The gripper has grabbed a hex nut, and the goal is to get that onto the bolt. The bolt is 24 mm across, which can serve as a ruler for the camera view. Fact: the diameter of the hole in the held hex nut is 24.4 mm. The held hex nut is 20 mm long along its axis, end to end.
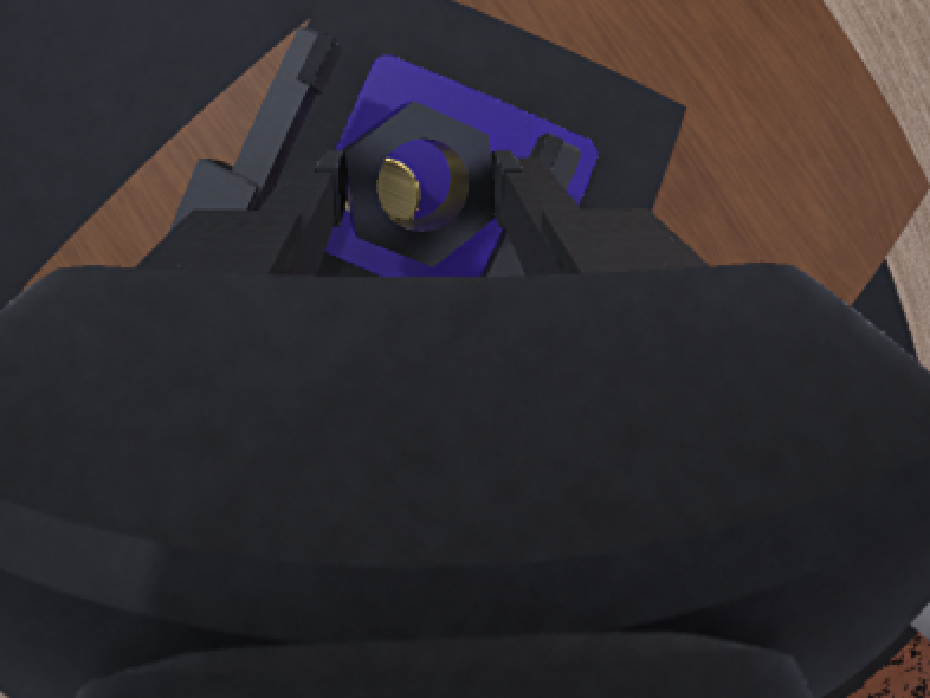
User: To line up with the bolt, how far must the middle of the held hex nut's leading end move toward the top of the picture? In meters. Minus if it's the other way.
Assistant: -0.005
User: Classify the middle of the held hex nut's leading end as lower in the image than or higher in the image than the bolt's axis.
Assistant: Higher
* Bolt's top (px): (381, 195)
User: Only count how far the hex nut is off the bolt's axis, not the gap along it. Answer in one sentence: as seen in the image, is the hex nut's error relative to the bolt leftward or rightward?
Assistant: Its error is rightward.
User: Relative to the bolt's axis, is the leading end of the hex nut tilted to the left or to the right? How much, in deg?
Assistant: Left, 10°
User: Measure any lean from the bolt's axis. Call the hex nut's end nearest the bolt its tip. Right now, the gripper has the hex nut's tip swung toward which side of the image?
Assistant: Left
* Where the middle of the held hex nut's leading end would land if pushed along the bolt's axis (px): (410, 179)
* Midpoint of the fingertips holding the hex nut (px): (418, 178)
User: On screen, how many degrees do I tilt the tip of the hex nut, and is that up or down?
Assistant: 6°, down
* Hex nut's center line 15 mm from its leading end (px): (420, 183)
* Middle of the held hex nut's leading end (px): (410, 178)
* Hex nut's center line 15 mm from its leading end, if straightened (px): (410, 177)
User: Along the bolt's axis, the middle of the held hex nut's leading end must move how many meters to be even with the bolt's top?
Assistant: Unclear from nearly end-on: probably 0.000 to 0.008 m. A side view would help.
